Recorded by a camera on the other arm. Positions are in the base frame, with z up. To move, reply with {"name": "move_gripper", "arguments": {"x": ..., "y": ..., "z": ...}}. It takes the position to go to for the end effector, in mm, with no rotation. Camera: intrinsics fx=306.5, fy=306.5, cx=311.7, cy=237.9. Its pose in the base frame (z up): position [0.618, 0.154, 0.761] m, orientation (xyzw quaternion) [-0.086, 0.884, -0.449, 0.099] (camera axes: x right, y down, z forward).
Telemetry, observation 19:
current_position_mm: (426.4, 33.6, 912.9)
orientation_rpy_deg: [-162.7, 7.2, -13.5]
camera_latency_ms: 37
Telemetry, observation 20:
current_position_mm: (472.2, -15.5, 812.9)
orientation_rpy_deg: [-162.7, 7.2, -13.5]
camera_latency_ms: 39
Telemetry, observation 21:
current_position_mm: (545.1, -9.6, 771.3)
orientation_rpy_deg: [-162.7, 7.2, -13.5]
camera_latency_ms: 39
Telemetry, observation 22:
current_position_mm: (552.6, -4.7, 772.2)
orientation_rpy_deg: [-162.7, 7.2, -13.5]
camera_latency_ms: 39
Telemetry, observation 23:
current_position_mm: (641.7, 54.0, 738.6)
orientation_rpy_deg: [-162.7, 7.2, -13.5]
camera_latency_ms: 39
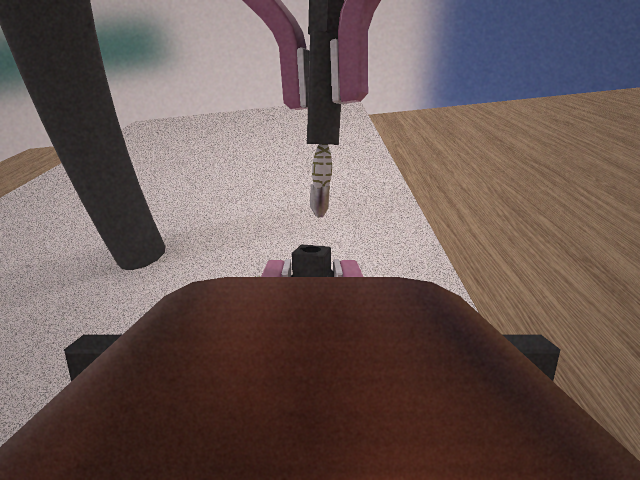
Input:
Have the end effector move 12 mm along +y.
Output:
{"name": "move_gripper", "arguments": {"x": 641.7, "y": 66.0, "z": 738.6}}
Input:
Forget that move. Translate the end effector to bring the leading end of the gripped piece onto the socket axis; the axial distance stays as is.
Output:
{"name": "move_gripper", "arguments": {"x": 644.0, "y": 57.2, "z": 739.7}}
